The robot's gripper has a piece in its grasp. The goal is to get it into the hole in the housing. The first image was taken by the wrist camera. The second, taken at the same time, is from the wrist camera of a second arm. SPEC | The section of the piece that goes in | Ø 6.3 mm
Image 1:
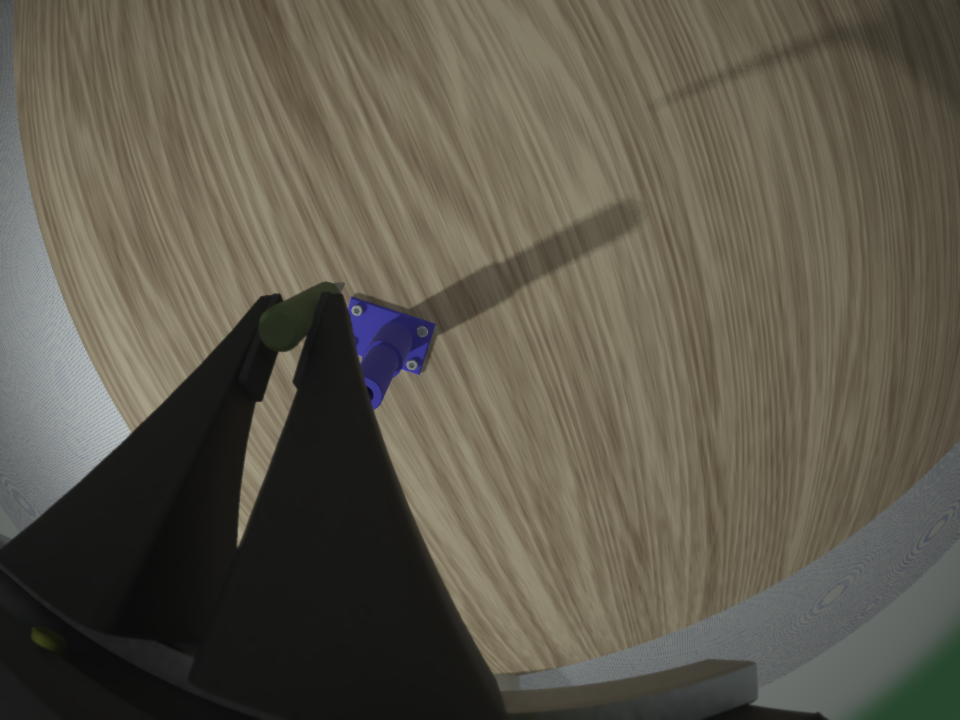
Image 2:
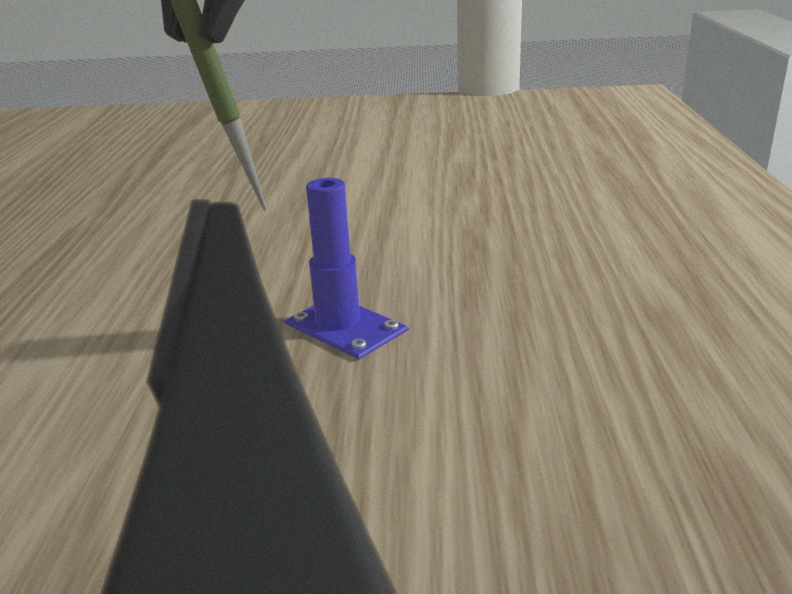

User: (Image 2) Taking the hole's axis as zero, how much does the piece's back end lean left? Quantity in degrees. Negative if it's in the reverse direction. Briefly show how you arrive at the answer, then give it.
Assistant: Leading end at (265, 209)
50 mm back along its center line: (210, 68)
If it were straight, that would be at (245, 61)
The difference has a component of 36.5 px left
At about 3.22 px/mm, that's 36.5 / 3.22 = 11.3 mm
Its back end leans asin(11.3 / 50) = 13° that way, so its leading end points right
So: 13
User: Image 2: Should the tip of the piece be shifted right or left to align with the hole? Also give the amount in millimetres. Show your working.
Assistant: Leading end at (265, 209), hole at (325, 183)
Gap along the axis ≈ 6.2 mm
Pushed straight in, it lands at (267, 226)
Its miss has a component of 61.9 px left
Scale that way ≈ 2.69 px/mm
Offset = 61.9 / 2.69 = 23.0 mm
So: 23.0 mm right
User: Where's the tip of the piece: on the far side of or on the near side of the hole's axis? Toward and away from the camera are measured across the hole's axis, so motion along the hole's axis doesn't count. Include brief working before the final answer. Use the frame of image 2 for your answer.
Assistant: Image 2: leading end at (265, 209), hole at (325, 183)
Image 1: leading end at (343, 284), hole at (363, 394)
Let g be the gap along the axis, d the offset away from image 2's camera, and s the offset to the right in image 2
s ≈ -23.0 mm
In image 2 it looks -7.2 mm out along the axis: 0.94 g + 0.33 d + 0.01 s = -7.2
In image 1 it looks -24.6 mm across the axis (right is positive): 0.9 d - 0.43 s = -24.6
Solving: g = 6.0 mm, d = -38.3 mm
So: Near side
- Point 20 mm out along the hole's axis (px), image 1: (348, 420)
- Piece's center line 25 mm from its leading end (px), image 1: (331, 292)
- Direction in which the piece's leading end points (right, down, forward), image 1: [-0.18, -0.23, 0.96]
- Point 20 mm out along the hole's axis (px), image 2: (320, 134)
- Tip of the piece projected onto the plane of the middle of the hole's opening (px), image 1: (348, 280)
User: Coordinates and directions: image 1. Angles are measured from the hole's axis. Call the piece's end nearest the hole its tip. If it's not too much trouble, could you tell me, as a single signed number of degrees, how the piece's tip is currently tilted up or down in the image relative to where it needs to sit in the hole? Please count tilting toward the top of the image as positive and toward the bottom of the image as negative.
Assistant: -6°
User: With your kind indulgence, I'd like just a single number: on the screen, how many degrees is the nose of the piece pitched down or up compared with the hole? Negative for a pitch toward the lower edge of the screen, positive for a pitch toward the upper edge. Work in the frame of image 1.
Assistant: -6°
